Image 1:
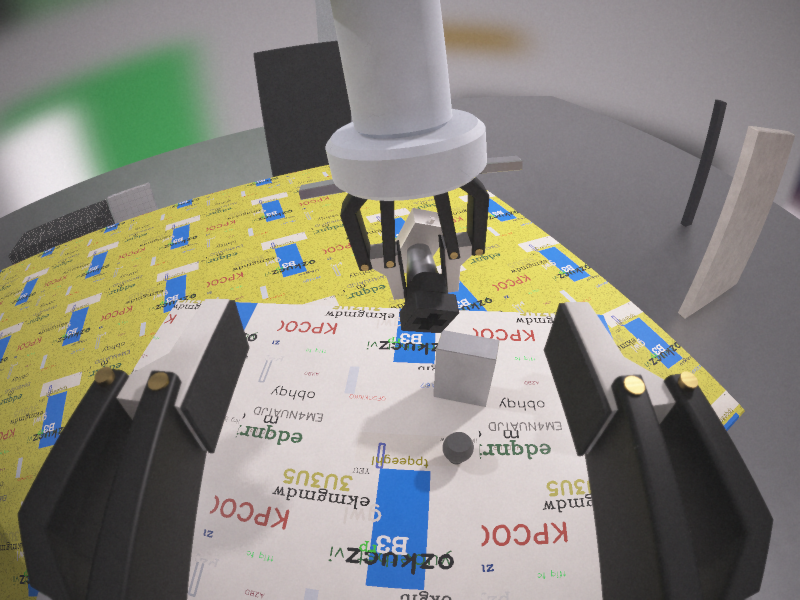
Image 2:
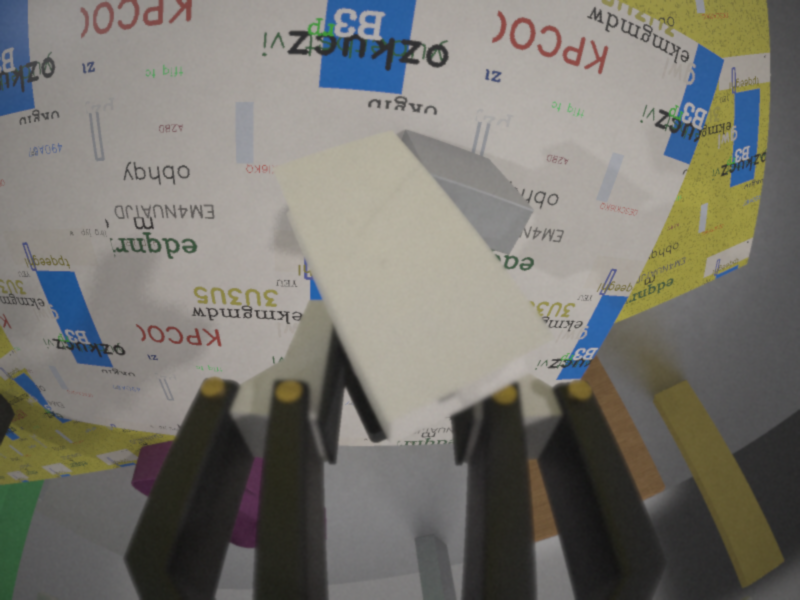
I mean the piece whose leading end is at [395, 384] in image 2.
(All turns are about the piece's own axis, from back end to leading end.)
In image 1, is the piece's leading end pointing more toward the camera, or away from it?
toward
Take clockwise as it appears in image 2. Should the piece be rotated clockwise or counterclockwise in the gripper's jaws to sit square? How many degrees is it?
clockwise, 26 deg
